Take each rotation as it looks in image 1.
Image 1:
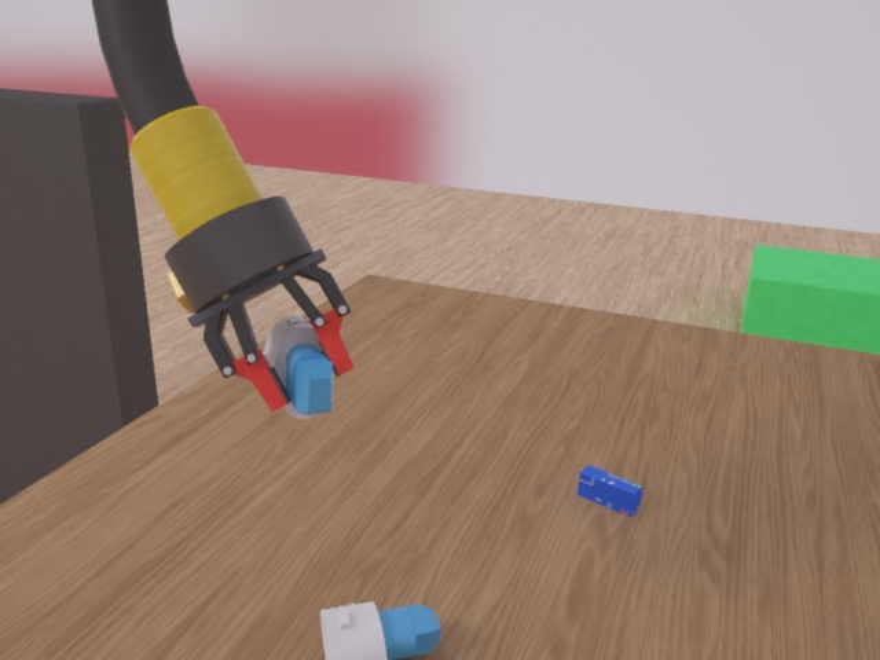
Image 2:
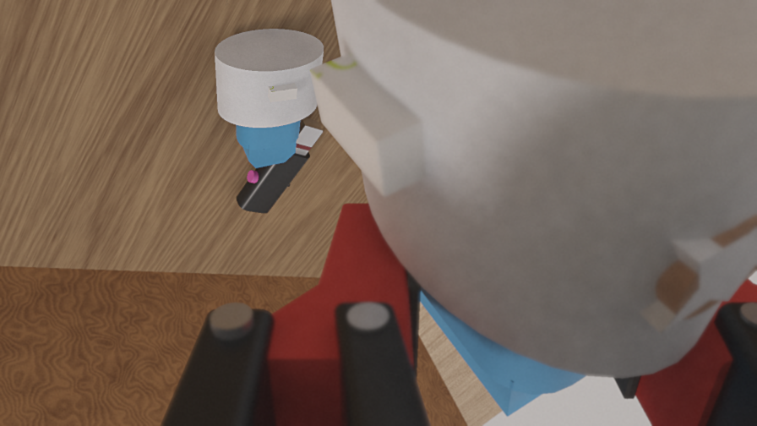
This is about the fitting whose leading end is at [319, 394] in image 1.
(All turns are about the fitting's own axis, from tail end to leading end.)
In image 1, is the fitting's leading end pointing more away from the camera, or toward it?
Toward
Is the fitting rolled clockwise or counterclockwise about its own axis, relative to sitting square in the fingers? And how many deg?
Clockwise, 29°
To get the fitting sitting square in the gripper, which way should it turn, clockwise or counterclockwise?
Counterclockwise
